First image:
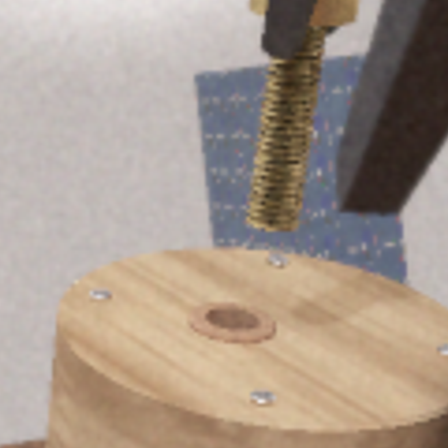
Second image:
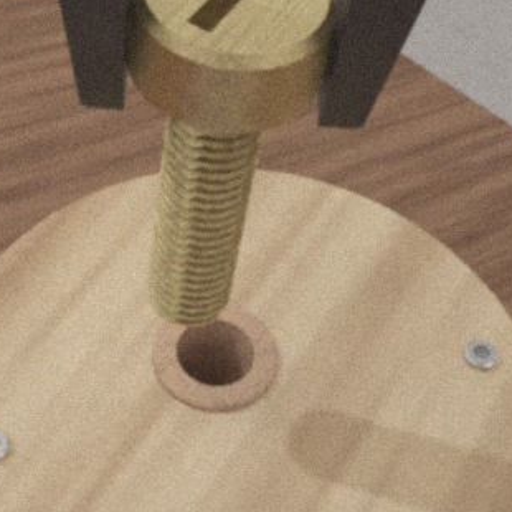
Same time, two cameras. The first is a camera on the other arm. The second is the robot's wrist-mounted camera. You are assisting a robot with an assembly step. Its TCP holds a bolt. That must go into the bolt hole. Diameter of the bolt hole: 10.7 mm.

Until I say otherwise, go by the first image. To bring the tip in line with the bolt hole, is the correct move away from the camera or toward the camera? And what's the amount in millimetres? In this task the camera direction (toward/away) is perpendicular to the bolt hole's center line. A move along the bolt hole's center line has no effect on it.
away, 6.6 mm
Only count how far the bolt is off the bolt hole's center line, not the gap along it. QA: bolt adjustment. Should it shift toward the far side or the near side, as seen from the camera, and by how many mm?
Far side, 6.6 mm
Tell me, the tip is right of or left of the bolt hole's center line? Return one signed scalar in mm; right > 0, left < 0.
5.0
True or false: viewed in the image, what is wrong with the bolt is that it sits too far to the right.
True
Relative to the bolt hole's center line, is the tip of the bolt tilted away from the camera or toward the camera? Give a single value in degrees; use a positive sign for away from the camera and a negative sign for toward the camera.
-2
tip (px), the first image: (272, 223)
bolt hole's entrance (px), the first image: (232, 318)
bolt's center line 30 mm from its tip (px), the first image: (294, 65)
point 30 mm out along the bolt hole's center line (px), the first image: (251, 172)
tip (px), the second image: (188, 294)
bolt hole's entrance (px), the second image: (215, 352)
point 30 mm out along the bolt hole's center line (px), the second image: (234, 214)
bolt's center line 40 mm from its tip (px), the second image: (225, 55)
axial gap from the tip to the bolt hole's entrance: 22.8 mm
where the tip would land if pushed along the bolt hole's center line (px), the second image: (177, 392)
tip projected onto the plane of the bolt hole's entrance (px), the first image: (257, 336)
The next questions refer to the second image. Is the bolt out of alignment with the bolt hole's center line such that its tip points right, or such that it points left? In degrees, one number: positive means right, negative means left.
-2
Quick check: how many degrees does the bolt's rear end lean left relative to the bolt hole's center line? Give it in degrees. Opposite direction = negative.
-2
